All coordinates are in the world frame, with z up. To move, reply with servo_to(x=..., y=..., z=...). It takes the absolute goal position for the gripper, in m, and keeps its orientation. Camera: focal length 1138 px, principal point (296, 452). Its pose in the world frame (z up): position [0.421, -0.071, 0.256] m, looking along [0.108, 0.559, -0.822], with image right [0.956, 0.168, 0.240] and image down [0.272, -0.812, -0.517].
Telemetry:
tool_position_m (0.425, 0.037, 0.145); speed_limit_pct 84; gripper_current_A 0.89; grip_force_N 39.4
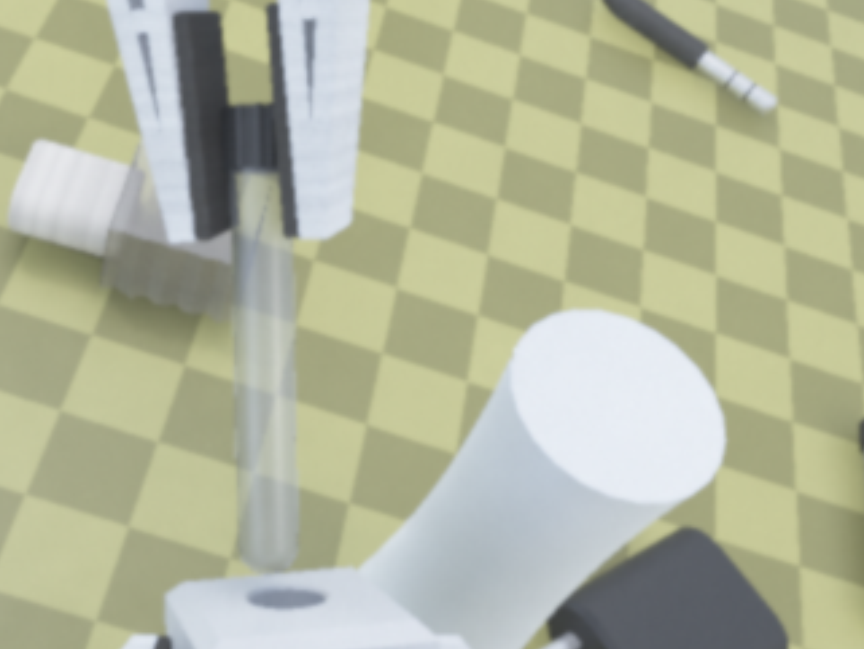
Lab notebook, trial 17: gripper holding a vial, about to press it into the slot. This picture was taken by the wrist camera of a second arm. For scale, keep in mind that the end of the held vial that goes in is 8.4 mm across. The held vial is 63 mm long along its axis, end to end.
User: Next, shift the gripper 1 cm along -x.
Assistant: servo_to(x=0.415, y=0.037, z=0.145)
